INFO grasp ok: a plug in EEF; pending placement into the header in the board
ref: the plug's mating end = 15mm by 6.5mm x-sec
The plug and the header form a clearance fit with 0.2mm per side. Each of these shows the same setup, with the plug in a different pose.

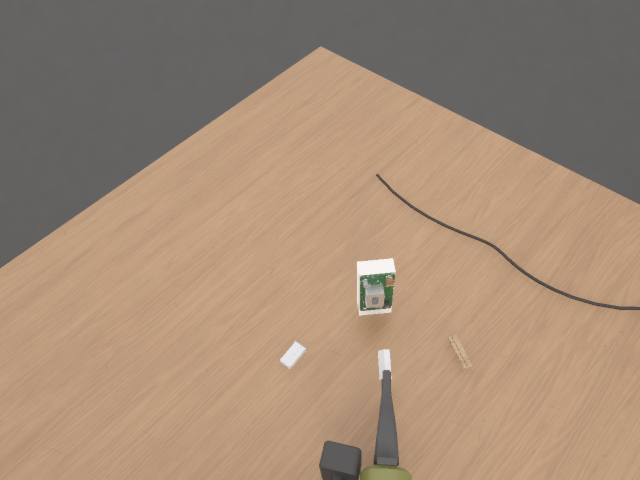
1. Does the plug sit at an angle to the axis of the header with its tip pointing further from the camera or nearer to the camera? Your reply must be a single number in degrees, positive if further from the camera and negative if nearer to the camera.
-17
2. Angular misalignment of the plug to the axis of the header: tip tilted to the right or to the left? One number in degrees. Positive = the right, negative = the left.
5
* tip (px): (383, 350)
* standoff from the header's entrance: 61.4 mm

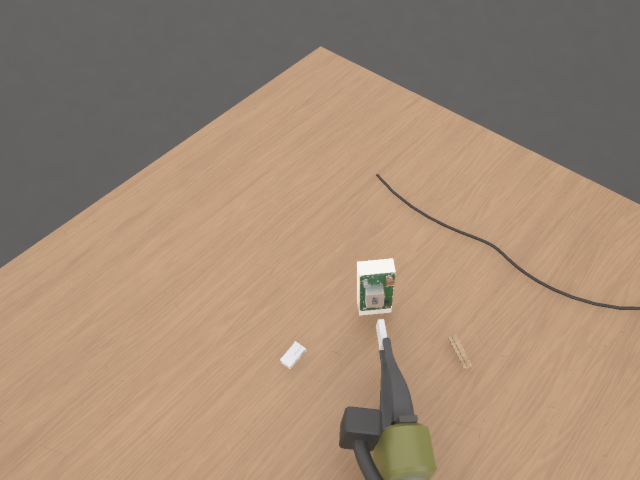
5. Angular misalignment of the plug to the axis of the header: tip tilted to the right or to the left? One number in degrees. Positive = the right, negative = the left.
0
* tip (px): (379, 322)
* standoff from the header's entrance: 24.2 mm

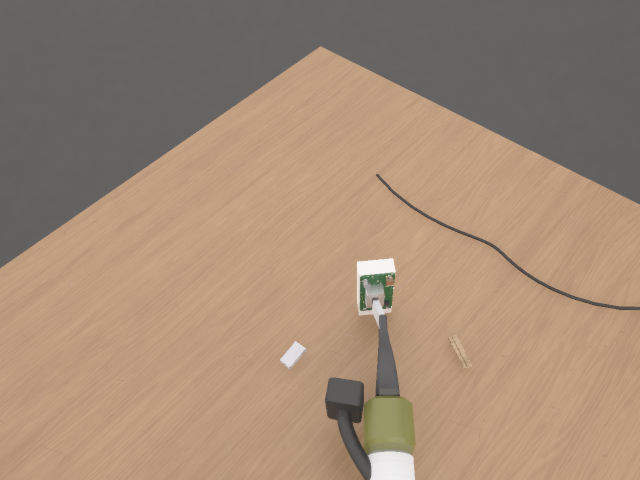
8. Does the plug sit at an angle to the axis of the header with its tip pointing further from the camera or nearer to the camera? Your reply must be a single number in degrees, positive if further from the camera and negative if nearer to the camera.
18
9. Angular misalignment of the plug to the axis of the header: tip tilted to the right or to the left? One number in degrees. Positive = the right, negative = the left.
-10
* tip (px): (375, 305)
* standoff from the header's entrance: 3.3 mm

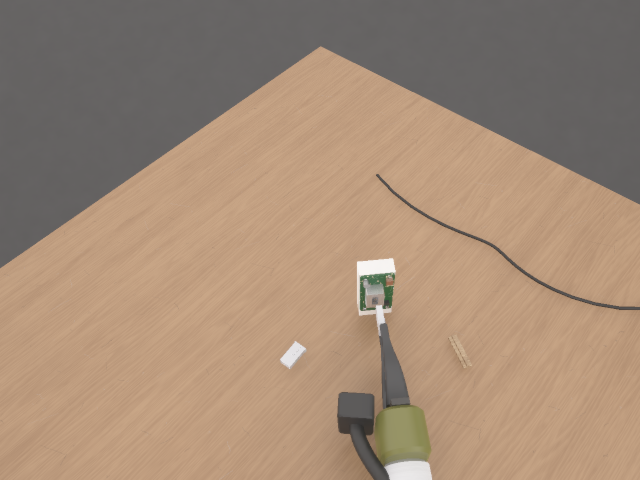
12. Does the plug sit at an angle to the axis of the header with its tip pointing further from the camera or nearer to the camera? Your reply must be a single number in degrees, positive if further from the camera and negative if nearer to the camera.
0
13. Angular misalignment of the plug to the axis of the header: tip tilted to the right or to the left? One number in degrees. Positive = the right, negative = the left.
0
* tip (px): (378, 308)
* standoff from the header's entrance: 9.1 mm

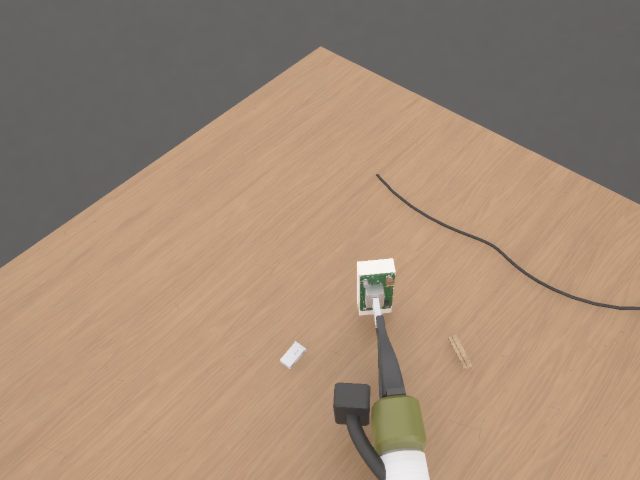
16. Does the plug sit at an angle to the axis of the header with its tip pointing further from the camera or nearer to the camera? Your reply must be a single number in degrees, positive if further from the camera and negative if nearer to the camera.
0
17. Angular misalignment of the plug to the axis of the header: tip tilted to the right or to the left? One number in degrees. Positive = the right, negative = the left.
0
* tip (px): (375, 301)
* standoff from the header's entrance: 0.2 mm
